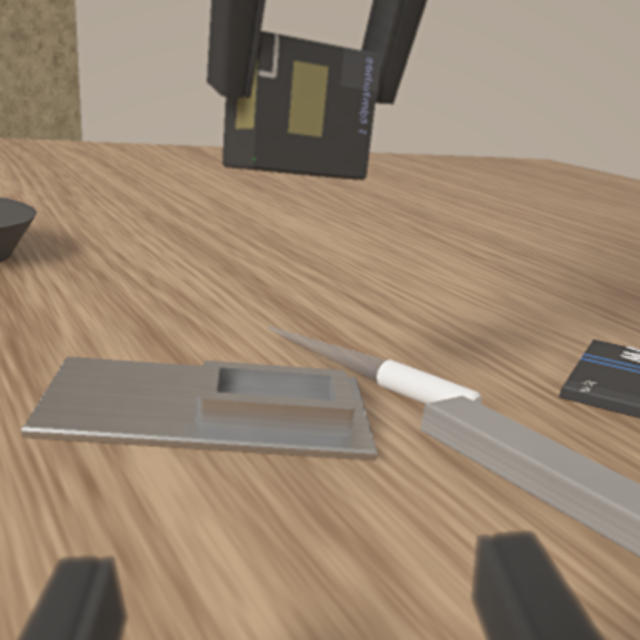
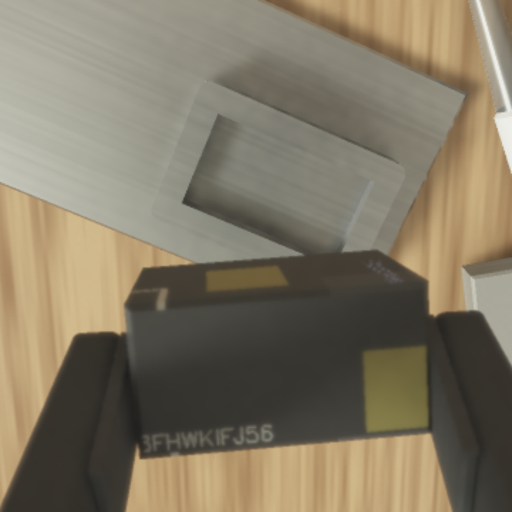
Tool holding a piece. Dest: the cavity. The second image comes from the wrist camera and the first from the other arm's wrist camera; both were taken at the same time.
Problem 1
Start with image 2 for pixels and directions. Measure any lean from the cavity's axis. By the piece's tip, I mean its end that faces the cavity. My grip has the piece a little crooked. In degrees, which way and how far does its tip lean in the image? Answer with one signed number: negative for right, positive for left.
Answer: 3°
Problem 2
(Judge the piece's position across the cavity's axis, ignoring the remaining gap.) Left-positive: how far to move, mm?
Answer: -3.2 mm
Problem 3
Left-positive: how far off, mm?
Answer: 3.2 mm
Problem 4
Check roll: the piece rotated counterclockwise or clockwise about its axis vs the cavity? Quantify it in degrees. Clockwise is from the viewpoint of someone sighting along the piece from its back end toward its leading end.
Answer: counterclockwise, 27°
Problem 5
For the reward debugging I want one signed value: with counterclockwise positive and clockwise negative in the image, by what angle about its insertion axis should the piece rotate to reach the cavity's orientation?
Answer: -27°
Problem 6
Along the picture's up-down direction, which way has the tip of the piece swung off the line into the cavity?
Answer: Downward
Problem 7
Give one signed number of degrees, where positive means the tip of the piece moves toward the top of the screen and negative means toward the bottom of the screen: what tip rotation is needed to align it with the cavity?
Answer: 7
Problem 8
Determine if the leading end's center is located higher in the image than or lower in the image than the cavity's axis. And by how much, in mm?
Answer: lower, 6.5 mm
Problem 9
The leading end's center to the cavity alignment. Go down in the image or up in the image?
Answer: up
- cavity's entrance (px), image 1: (276, 383)
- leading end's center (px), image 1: (294, 174)
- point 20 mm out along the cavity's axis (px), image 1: (282, 314)
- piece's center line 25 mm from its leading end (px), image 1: (304, 53)
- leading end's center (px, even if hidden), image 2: (264, 318)
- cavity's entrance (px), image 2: (277, 192)
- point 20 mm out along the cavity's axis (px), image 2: (280, 213)
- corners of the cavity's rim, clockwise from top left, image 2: (217, 113), (374, 182), (334, 267), (181, 203)
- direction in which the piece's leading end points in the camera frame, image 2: [-0.06, -0.18, 0.98]
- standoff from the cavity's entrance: 56.4 mm
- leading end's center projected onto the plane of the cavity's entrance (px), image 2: (261, 225)
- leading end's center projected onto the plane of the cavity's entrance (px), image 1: (275, 393)
